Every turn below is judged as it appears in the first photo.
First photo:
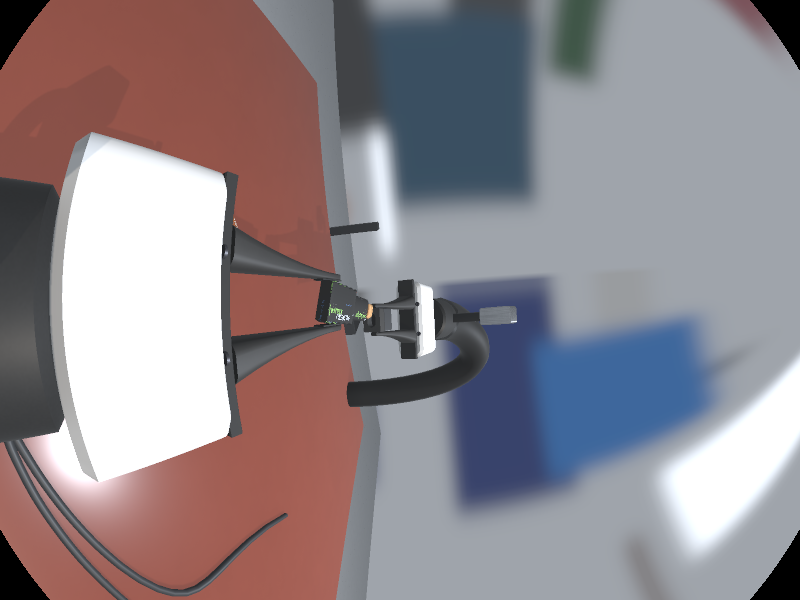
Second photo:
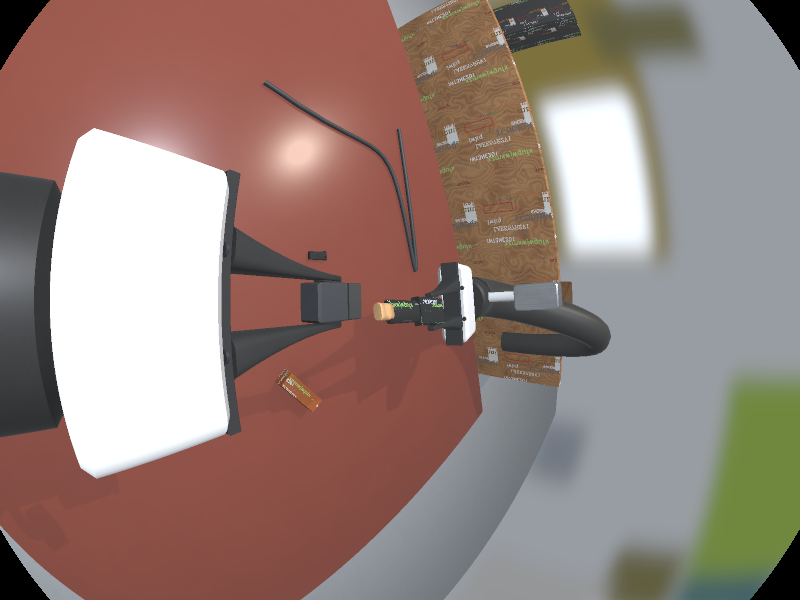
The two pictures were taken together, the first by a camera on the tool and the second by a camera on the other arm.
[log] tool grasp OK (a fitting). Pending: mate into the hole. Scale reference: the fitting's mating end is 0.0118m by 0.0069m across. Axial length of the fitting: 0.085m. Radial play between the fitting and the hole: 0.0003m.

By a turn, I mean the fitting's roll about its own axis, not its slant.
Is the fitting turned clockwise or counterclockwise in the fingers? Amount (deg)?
clockwise, 8°
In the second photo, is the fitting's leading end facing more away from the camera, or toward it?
toward
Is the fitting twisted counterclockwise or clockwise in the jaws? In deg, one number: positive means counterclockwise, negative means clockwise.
-8
